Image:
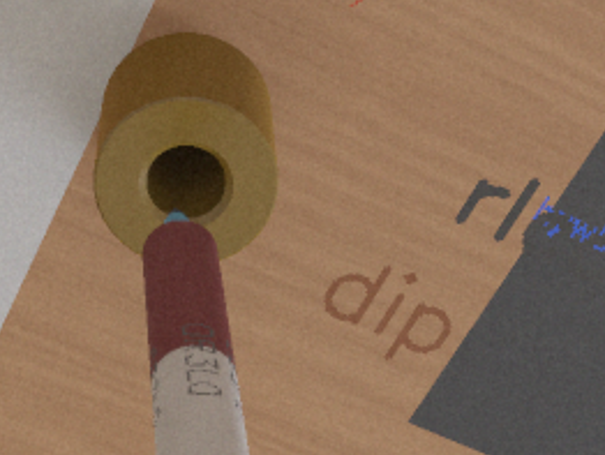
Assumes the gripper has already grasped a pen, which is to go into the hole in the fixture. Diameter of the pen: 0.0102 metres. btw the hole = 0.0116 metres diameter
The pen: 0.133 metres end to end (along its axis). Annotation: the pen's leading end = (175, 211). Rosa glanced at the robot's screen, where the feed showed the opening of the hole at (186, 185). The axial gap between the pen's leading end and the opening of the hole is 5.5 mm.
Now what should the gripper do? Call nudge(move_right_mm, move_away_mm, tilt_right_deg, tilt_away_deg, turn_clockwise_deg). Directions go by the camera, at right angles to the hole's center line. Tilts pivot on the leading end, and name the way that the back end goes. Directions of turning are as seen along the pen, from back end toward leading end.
nudge(1.5, -1.4, -3, 0, 0)
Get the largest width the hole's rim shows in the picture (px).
80 px
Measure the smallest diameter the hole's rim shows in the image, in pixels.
73 px
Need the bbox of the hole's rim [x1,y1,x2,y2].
[145, 148, 226, 222]
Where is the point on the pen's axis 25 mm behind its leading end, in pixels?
(185, 300)
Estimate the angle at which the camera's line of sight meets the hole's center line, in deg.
26 degrees
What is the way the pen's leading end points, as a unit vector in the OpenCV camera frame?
[-0.07, -0.59, 0.80]
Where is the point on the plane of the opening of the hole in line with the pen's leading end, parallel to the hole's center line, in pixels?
(175, 194)
